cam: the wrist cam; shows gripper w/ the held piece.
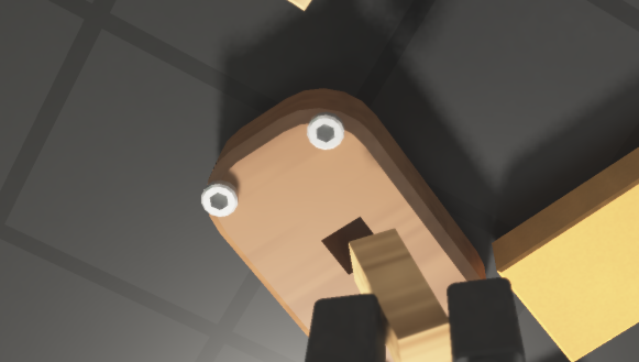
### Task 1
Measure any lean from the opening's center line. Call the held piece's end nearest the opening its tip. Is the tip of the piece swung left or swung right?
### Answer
It's swung left.
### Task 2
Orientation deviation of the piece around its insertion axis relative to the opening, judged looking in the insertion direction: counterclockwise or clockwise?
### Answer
clockwise
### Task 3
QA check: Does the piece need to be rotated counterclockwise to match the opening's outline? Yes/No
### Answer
Yes
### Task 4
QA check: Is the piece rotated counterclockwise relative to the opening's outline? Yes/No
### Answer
No
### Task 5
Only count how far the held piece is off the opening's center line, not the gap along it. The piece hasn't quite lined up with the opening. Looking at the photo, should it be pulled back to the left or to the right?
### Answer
It should be pulled back to the left.
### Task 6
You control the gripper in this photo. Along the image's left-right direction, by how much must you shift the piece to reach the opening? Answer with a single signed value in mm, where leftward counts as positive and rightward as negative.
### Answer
+3.6 mm
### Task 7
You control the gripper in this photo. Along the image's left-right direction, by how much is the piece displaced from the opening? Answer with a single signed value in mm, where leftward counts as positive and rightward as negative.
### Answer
-3.6 mm
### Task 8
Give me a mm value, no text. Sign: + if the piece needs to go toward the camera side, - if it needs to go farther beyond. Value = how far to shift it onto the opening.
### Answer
-4.7
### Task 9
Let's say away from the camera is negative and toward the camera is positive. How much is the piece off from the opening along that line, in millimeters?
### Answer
+4.7 mm
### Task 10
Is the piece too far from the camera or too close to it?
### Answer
Too close to the camera, by 4.7 mm.
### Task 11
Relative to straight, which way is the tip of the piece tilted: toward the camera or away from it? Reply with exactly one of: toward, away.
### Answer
toward
